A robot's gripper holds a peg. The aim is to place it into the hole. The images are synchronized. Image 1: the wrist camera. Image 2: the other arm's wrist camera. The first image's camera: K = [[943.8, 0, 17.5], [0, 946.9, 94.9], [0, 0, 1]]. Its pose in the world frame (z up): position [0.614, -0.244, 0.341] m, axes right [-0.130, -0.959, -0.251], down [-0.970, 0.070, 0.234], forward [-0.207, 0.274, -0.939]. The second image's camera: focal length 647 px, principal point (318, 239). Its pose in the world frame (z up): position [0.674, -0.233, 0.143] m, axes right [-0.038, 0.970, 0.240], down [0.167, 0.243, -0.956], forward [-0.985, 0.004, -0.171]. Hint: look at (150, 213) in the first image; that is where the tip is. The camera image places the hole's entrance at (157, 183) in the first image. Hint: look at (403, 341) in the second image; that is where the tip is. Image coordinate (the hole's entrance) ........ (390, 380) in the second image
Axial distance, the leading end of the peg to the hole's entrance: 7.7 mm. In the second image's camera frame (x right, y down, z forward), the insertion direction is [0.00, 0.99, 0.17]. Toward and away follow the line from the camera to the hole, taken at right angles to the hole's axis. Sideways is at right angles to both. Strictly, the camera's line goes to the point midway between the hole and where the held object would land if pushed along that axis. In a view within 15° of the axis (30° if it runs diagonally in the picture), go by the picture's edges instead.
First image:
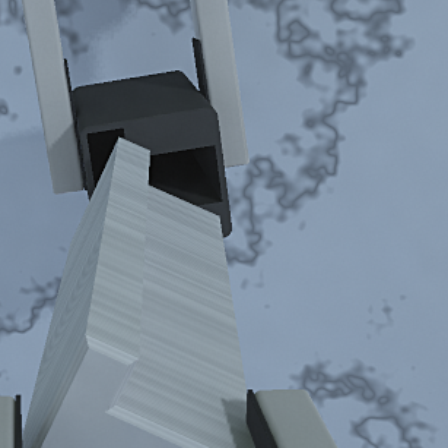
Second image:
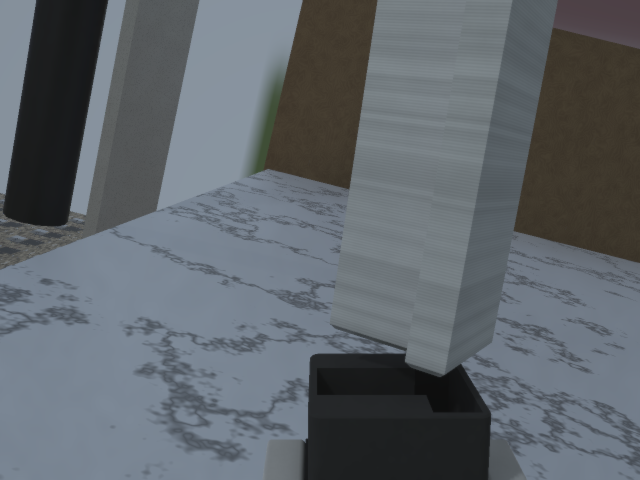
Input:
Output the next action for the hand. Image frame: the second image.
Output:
Tilt the peg's rear end 8 degrees left, pivoting on its tip. Turn it 32 degrees counterclockwise, as seen from its rear end. Move the peg 2.8 mm left and 6.1 mm to the near side. Then guide it straight in.
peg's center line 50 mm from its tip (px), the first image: (147, 293)
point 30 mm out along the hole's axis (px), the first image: (173, 220)
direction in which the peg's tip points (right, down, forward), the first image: [0.15, -0.23, 0.96]
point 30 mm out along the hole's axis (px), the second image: (393, 254)
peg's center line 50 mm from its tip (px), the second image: (438, 132)
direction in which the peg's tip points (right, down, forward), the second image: [-0.14, 0.98, 0.16]
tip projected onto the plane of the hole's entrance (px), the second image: (402, 371)
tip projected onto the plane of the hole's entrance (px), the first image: (147, 204)
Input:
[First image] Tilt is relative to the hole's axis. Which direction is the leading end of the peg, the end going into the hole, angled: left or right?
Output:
right
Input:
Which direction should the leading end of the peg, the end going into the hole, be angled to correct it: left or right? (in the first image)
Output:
left
